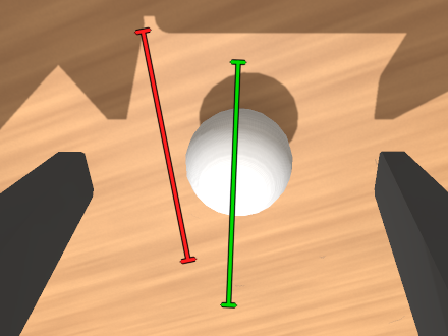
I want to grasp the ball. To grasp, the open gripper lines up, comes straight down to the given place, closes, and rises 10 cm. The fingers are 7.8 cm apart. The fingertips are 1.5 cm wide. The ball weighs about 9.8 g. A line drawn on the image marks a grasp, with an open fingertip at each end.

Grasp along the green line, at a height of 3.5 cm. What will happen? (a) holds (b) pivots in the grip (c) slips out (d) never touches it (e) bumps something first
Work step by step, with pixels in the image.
Open fingertips: [228, 305] and [238, 62]
Way in: clear.
Between the pads: nothing. They close 0.4 cm short of it.
Answer: d
